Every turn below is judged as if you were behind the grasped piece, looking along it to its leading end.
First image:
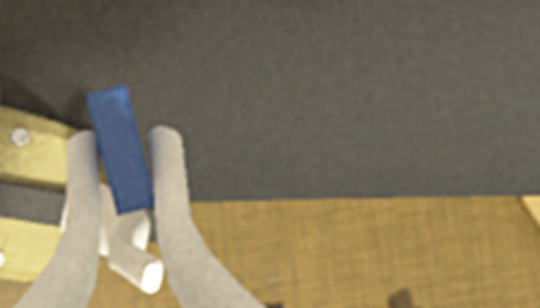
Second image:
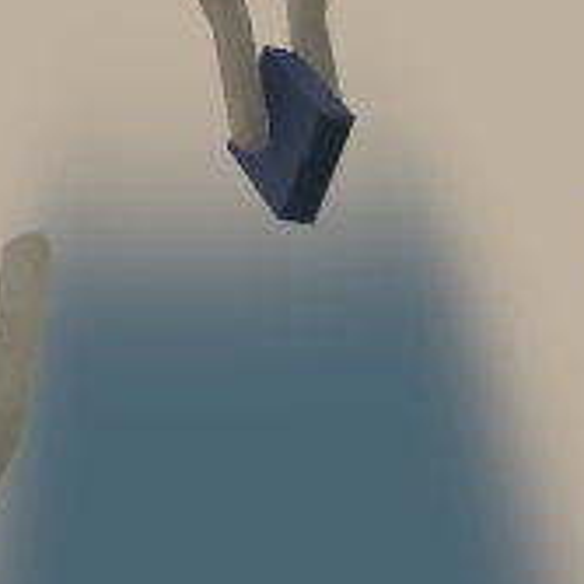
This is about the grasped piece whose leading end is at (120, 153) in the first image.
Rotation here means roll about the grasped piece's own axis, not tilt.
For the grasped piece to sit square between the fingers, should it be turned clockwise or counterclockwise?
Clockwise
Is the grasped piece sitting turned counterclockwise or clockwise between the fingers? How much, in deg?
11.4° counterclockwise
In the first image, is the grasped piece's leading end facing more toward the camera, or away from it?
Away
